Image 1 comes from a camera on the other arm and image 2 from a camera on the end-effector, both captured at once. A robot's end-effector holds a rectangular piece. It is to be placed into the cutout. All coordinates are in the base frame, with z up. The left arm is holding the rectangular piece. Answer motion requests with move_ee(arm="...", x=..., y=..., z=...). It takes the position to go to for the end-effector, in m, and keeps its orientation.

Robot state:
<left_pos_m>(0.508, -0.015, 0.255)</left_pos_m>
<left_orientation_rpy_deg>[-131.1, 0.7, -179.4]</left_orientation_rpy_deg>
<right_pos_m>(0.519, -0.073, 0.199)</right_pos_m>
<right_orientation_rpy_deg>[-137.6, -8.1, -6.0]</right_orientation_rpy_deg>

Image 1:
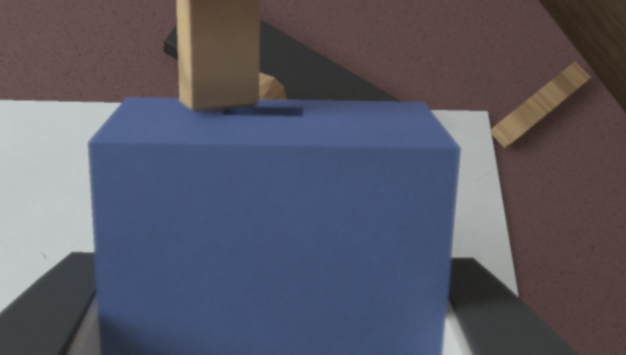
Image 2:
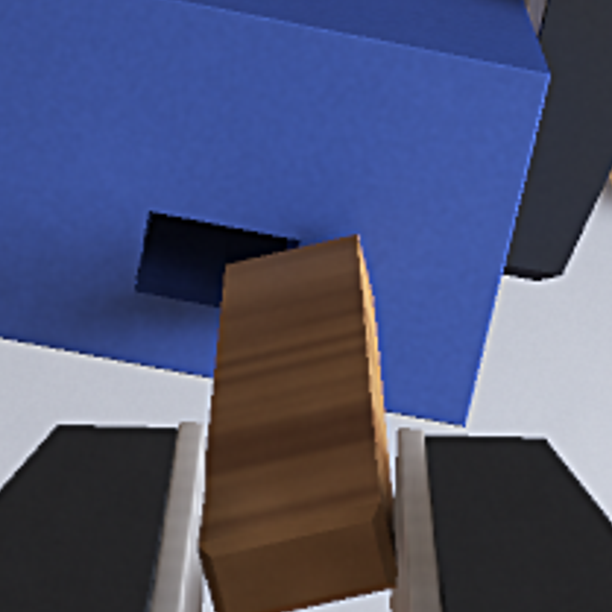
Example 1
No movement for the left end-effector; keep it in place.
move_ee(arm="left", x=0.508, y=-0.015, z=0.255)
